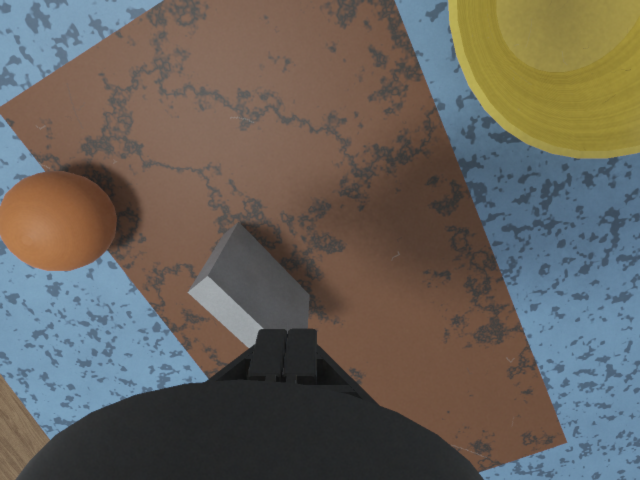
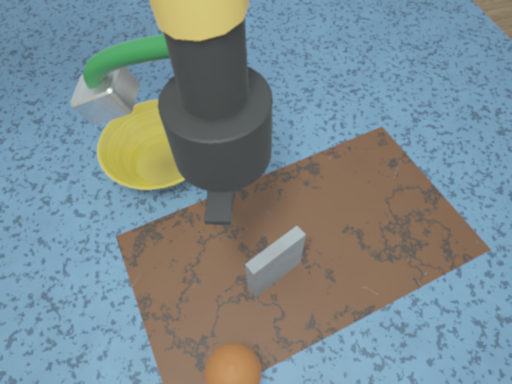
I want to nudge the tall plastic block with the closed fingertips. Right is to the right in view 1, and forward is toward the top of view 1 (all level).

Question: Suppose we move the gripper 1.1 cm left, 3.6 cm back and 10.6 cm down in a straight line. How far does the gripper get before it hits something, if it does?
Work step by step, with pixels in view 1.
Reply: Path of the gripper's tip: (288, 346) to (286, 281)
Height above the table: 14.4 cm to 3.8 cm
After 9.3 cm, a finger hits the tall plastic block at (251, 317).
Answer: About 9.3 cm
